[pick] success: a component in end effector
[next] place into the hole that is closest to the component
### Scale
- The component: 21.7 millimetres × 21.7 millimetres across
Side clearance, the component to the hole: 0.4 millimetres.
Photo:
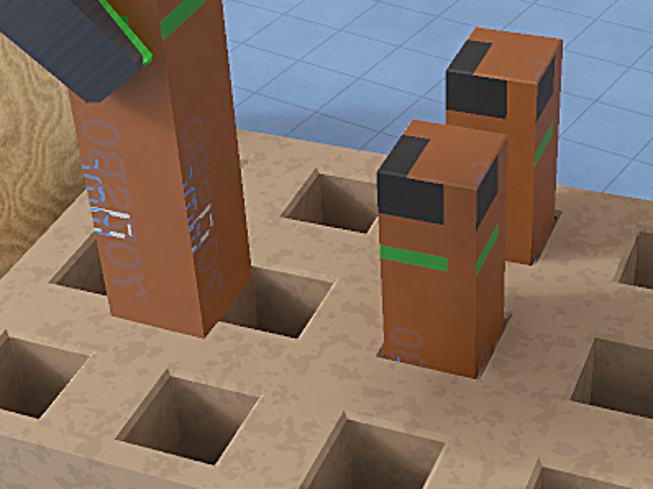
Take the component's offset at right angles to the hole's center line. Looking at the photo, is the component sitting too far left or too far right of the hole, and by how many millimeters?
Too far right, 2.3 mm

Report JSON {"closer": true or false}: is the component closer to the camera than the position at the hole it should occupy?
{"closer": false}

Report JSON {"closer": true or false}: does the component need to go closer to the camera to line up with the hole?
{"closer": true}
